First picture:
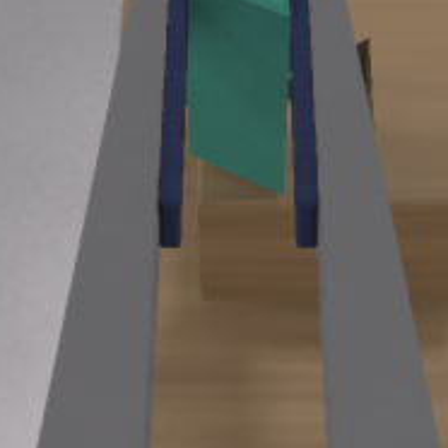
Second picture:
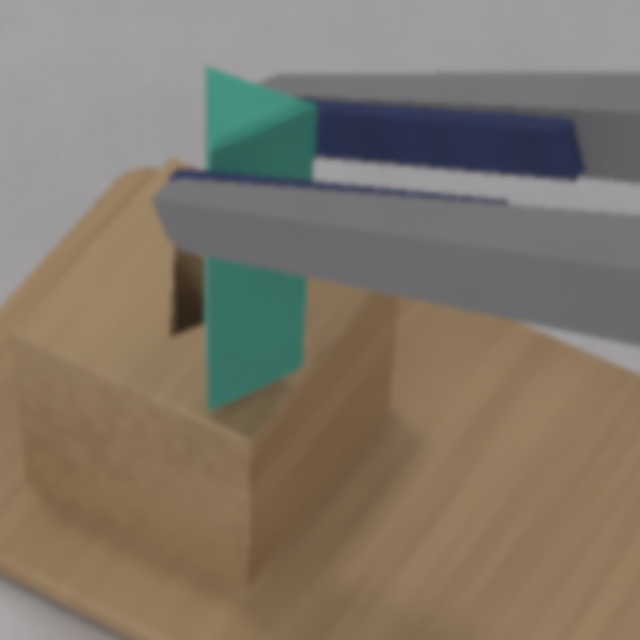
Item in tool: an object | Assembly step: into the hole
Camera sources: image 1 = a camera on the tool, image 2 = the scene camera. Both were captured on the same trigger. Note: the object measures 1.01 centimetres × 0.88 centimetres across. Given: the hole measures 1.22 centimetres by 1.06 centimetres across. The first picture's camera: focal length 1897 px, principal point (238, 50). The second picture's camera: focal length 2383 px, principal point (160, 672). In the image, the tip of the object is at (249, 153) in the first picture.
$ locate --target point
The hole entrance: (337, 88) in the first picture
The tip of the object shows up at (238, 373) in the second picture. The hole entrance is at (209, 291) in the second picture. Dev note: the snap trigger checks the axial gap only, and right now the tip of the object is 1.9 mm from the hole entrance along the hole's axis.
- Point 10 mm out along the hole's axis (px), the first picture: (341, 34)
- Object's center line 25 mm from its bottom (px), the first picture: (250, 11)
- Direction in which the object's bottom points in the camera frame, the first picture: [0.00, 0.54, 0.84]
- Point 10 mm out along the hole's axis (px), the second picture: (209, 213)
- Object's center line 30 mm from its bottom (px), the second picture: (243, 120)
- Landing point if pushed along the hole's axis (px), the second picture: (237, 387)
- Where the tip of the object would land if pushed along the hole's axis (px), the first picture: (249, 163)
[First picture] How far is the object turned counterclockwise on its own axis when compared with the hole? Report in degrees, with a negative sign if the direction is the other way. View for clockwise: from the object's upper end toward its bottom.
3
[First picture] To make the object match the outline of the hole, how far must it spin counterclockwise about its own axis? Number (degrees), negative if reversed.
-3
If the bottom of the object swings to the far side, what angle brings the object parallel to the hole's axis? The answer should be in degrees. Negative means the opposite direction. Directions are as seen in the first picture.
0
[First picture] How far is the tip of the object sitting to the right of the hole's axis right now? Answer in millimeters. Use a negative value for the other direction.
-8.3
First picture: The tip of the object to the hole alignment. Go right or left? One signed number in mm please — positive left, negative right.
-8.3
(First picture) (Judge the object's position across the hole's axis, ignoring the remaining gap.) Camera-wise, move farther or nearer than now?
Farther
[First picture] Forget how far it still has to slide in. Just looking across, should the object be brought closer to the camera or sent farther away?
farther away
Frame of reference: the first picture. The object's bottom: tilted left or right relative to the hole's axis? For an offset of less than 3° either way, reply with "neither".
neither
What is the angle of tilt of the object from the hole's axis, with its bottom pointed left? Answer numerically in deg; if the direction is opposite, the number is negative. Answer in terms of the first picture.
0
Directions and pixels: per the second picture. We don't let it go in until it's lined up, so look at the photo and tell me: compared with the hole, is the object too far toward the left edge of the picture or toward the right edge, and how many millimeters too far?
Toward the right edge, 2.7 mm
